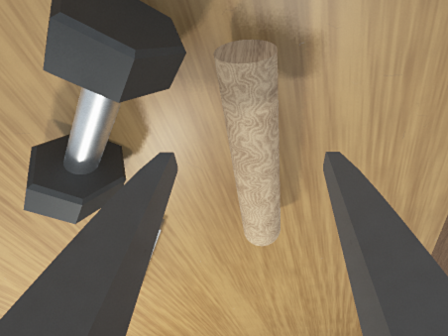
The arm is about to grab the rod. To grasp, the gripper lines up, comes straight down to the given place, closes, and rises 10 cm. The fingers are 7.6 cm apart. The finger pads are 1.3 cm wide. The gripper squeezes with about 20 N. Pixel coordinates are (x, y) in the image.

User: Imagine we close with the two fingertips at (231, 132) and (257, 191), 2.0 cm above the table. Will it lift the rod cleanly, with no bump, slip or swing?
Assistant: No
